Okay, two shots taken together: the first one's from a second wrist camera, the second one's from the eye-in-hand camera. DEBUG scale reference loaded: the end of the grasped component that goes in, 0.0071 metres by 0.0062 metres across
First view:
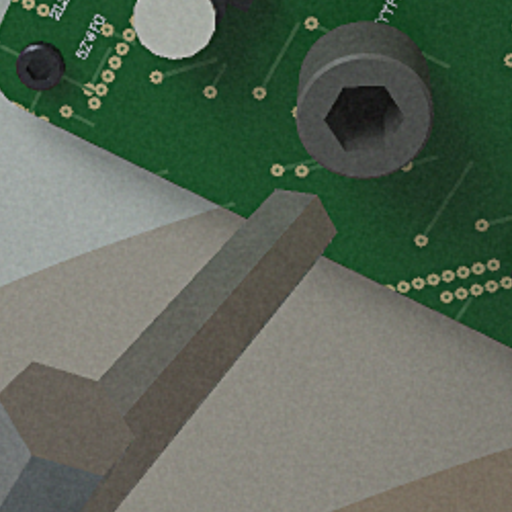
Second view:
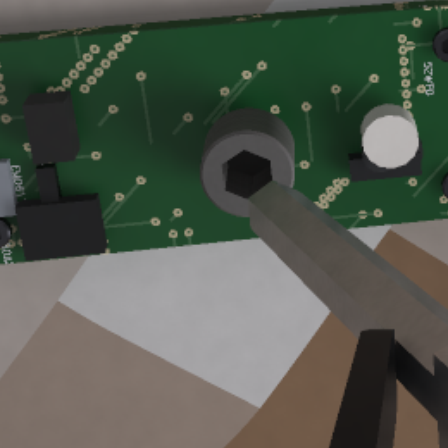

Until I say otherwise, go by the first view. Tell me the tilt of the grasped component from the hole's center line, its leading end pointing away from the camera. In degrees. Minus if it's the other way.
0
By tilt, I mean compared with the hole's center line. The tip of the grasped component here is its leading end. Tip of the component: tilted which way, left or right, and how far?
18° to the right
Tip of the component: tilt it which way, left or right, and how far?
18° to the left
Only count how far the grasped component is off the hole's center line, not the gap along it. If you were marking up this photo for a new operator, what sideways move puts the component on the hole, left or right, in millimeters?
Right, 5.5 mm
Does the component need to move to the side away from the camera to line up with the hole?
No
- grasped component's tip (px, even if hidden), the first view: (297, 223)
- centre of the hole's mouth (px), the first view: (364, 118)
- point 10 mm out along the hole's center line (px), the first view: (365, 160)
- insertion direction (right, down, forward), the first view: [0.17, -0.43, 0.88]
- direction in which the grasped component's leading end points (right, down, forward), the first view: [0.47, -0.41, 0.78]
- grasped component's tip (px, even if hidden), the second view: (273, 208)
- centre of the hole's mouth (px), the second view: (247, 175)
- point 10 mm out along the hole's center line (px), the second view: (244, 204)
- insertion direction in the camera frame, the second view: [-0.15, -0.35, 0.93]
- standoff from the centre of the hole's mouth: 20.6 mm
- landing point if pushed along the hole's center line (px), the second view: (276, 146)
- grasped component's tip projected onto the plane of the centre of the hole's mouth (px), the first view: (304, 131)
